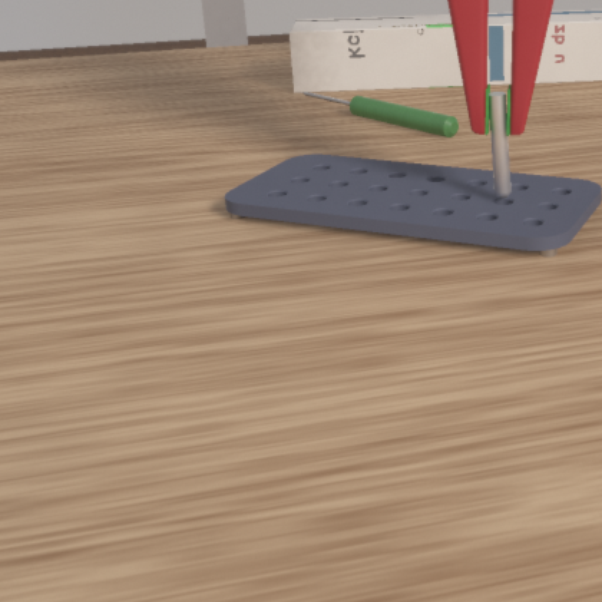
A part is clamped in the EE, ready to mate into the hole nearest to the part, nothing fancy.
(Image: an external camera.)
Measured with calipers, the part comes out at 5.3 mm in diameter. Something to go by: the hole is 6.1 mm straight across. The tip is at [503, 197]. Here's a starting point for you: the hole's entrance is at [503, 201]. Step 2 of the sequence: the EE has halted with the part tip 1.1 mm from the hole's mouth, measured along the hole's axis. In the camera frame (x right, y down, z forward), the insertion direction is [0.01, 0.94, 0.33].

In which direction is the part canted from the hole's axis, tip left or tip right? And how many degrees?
Right, 2 degrees

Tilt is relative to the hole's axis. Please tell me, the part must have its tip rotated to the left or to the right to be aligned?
To the left.
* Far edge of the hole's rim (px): [503, 198]
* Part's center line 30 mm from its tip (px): [497, 105]
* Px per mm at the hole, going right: 3.2
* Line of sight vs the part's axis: 70 degrees
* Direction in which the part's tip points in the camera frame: [0.05, 0.94, 0.34]
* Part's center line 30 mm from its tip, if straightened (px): [501, 105]
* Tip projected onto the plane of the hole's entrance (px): [503, 201]
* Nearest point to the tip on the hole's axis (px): [503, 198]
